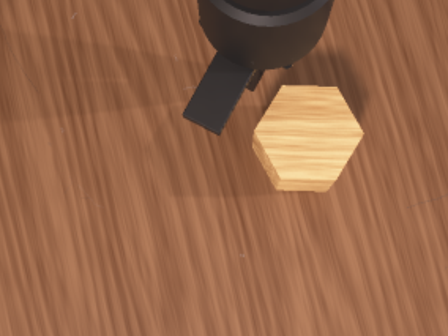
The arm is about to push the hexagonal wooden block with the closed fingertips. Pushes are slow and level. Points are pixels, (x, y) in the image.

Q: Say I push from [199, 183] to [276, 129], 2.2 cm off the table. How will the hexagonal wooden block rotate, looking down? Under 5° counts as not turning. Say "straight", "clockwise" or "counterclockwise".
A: clockwise

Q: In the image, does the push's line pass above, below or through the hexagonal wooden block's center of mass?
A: Above it

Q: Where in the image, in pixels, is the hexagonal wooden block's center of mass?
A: [305, 140]

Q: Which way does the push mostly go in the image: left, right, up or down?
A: right
